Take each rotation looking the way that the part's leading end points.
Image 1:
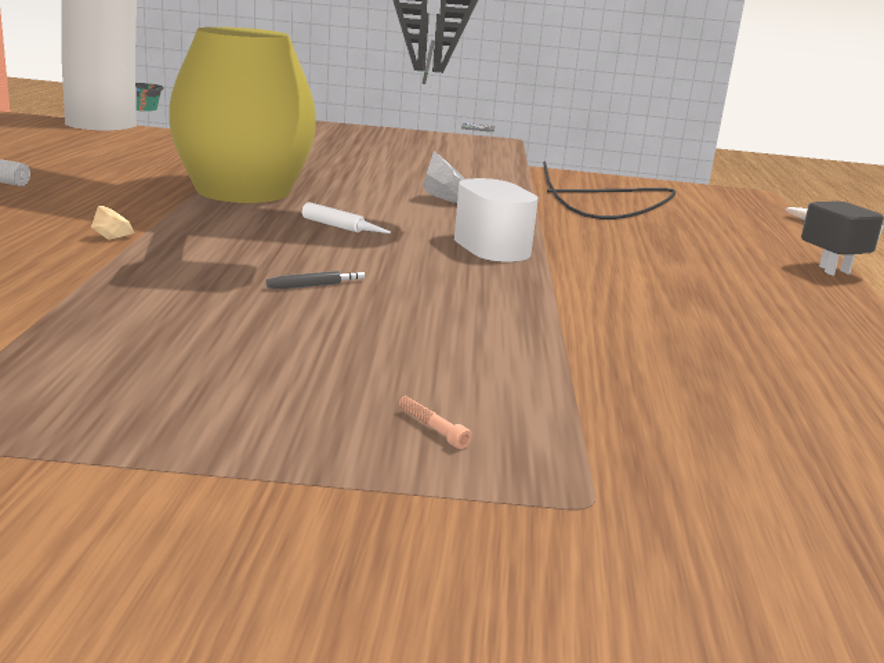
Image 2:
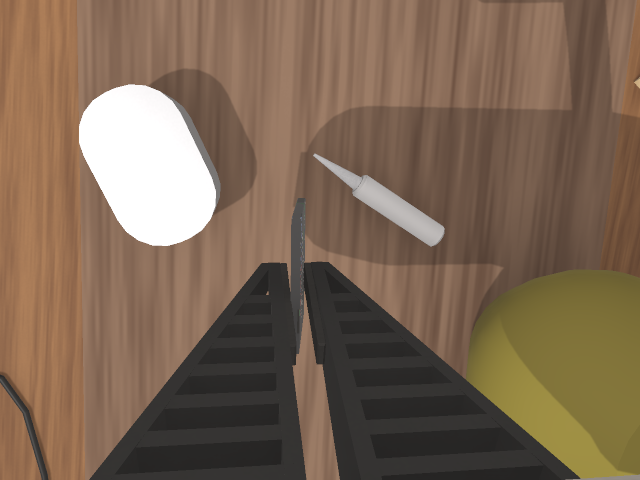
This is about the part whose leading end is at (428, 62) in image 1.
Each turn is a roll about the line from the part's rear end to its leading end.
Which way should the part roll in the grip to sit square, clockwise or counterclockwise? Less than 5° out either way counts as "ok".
clockwise

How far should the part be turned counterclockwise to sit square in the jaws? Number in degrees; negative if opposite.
-8
